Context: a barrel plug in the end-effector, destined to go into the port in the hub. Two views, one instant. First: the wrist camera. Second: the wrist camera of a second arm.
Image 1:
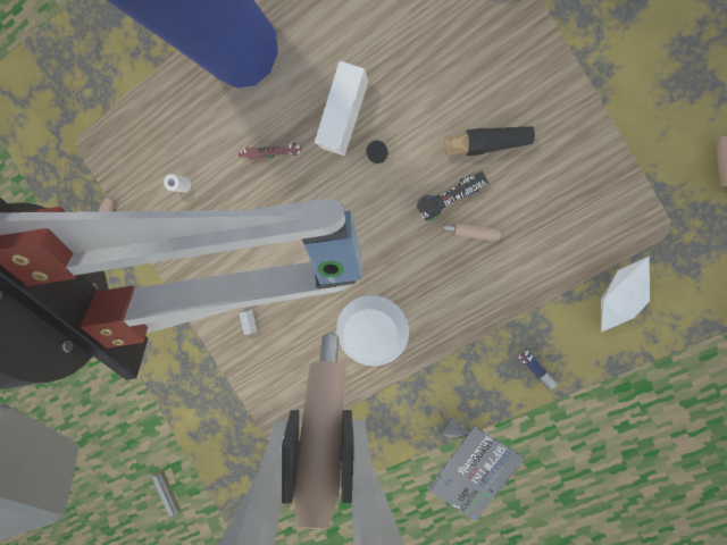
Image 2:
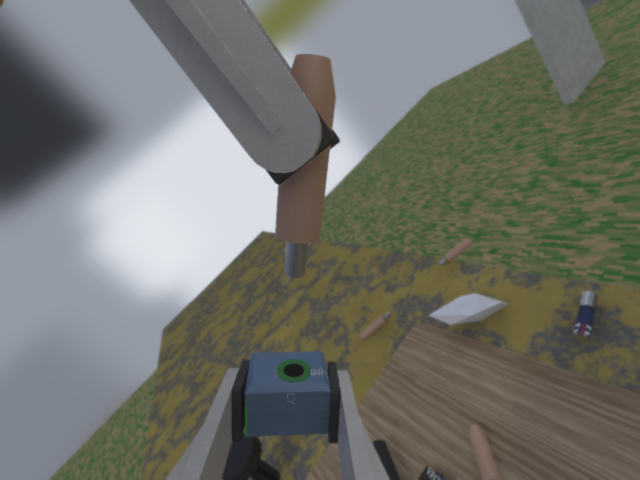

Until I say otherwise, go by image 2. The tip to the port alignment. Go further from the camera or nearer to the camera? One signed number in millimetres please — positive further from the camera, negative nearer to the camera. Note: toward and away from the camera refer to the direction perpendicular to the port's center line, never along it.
-1
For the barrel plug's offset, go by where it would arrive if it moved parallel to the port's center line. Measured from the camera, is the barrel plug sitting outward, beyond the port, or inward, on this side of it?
Outward
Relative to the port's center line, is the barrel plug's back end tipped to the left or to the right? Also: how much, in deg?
Right, 3°
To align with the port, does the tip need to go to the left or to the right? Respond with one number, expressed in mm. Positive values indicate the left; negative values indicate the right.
-1
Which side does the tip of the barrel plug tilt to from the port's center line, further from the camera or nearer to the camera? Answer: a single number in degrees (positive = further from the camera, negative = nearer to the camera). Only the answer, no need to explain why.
4
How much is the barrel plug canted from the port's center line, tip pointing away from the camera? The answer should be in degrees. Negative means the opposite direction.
4
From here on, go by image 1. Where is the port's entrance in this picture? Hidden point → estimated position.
(330, 269)
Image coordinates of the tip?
(330, 335)
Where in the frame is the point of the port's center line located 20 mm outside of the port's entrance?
(328, 314)
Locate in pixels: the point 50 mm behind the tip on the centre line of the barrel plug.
(313, 525)
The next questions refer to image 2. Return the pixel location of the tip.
(294, 275)
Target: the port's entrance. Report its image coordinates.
(293, 370)
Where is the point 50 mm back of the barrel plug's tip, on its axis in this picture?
(312, 61)
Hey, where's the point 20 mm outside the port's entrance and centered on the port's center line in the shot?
(296, 306)
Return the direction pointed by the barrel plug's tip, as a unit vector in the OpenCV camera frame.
[-0.10, 0.94, 0.33]
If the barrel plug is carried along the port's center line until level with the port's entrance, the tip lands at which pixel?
(290, 367)
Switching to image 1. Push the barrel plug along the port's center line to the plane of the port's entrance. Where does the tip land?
(333, 267)
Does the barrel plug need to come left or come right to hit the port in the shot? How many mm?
Left, 1 mm
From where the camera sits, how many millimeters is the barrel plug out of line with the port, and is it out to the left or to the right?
1 mm, to the right
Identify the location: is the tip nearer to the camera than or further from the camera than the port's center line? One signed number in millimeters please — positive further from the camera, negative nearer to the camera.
-1
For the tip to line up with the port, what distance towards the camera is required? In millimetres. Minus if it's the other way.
-1
